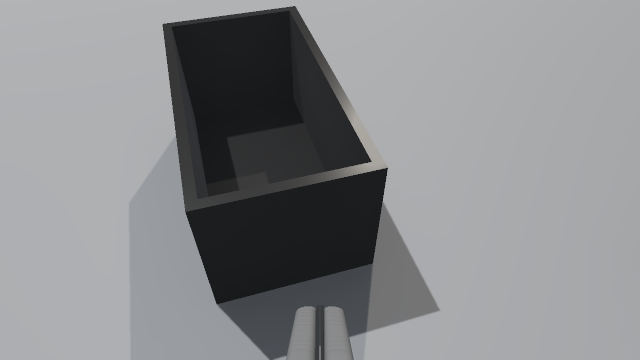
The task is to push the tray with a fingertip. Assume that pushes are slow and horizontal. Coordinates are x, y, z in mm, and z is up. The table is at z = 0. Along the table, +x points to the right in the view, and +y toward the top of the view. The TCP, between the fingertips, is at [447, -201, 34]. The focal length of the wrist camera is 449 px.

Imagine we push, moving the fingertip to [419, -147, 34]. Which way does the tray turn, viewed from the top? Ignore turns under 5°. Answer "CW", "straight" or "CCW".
CW

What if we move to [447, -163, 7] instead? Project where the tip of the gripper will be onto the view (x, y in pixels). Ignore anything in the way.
[319, 258]

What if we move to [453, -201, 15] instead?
[338, 340]

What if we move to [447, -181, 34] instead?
[320, 255]

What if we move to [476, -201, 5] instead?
[405, 352]

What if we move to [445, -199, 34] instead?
[313, 305]
